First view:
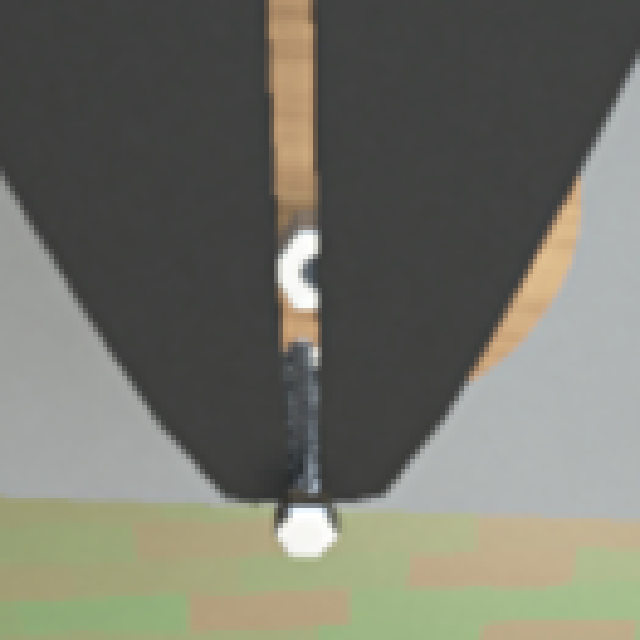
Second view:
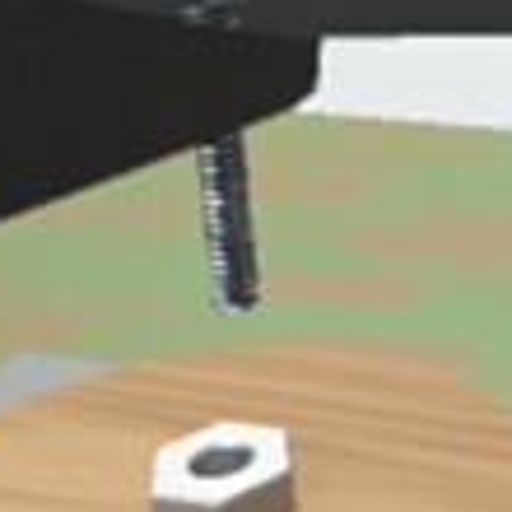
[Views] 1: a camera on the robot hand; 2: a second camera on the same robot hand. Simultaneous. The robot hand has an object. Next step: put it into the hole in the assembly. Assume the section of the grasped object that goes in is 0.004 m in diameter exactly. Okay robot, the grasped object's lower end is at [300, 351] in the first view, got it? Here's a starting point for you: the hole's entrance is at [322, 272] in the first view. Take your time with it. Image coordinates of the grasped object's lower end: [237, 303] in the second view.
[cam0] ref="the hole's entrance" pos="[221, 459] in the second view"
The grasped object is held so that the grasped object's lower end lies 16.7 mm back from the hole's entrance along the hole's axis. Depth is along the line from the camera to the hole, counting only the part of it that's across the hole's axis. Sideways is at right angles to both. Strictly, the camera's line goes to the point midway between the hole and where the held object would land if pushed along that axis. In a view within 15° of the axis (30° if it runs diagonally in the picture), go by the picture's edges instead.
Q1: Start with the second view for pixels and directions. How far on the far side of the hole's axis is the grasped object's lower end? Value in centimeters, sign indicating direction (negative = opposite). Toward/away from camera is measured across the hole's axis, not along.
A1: -0.2
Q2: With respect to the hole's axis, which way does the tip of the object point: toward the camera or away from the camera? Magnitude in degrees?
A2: 0.0 degrees
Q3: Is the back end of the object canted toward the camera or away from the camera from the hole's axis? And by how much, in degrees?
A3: 0.0 degrees
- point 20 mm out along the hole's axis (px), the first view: [327, 369]
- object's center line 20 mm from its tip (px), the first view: [304, 460]
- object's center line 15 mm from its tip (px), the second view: [221, 146]
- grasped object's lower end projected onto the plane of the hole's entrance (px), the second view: [253, 464]
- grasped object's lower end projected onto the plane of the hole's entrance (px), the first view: [298, 271]
